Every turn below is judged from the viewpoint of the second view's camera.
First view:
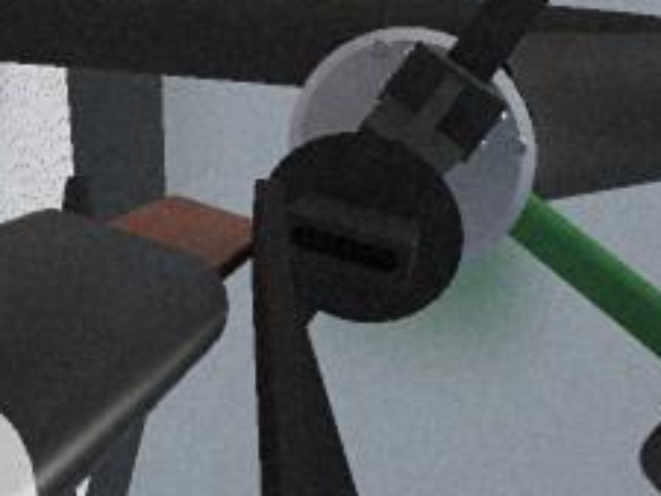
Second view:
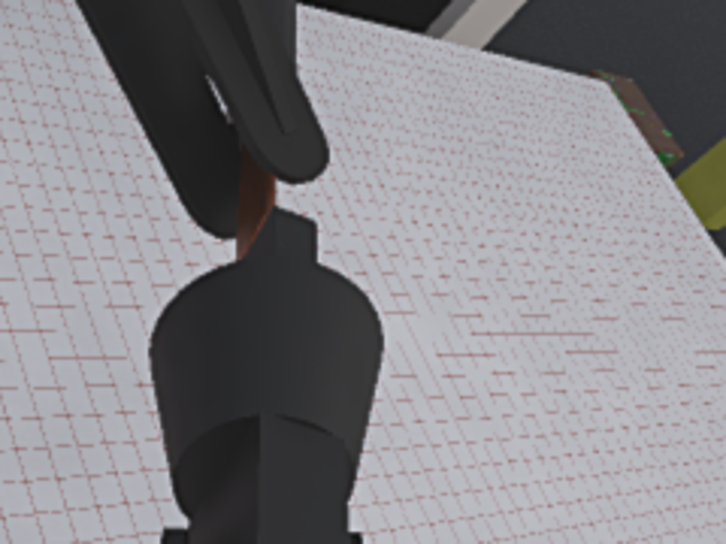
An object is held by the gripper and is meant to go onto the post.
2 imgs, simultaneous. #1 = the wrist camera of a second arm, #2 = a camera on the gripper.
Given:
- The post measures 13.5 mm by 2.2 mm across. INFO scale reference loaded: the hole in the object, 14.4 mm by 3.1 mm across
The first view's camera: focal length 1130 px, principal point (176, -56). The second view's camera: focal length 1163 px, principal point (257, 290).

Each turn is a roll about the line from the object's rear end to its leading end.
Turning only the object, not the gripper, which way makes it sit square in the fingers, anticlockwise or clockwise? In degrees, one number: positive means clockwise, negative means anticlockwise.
-23.4

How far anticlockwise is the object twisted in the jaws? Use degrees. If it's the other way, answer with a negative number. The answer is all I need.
-23.4
